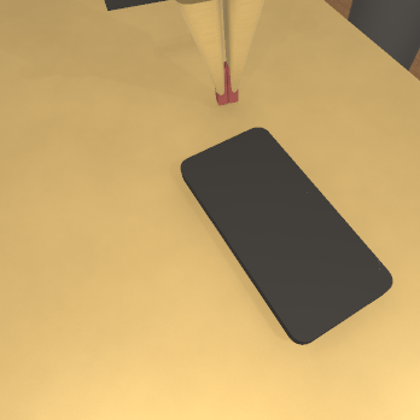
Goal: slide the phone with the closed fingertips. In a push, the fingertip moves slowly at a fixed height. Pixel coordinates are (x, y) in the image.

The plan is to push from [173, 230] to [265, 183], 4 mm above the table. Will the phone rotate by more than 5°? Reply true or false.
true

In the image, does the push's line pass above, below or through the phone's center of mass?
Above it

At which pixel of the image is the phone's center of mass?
[277, 221]

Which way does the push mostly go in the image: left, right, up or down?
right
